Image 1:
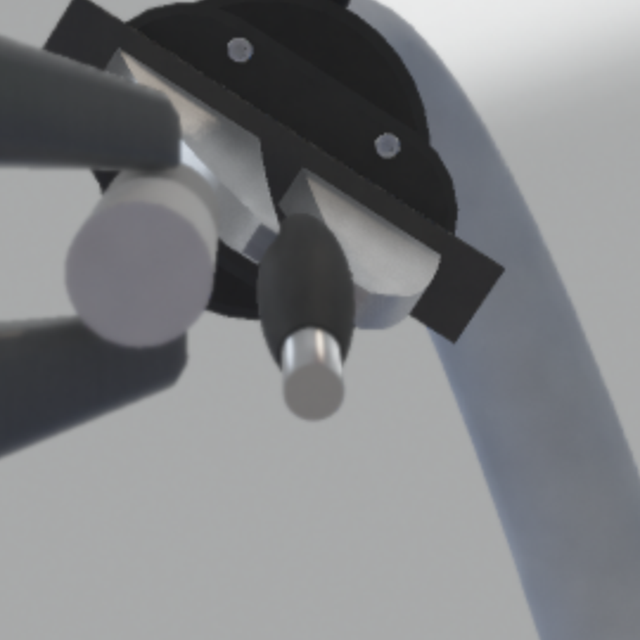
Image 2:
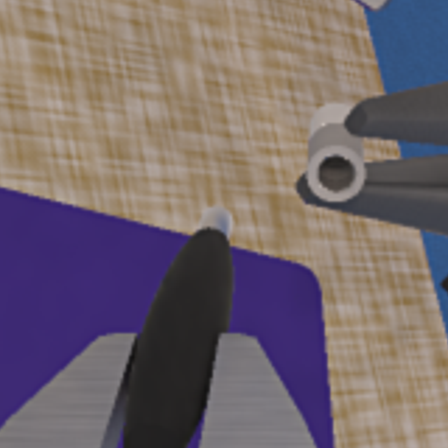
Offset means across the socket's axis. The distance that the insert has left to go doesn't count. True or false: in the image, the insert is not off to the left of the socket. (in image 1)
True
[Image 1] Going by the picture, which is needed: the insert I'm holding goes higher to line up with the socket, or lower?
higher
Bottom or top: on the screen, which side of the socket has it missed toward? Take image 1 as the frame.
bottom
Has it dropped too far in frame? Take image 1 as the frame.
Yes
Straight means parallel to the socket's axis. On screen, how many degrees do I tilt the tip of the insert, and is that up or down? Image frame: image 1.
2°, up
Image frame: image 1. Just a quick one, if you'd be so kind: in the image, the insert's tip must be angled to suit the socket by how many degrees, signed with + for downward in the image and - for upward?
-2°
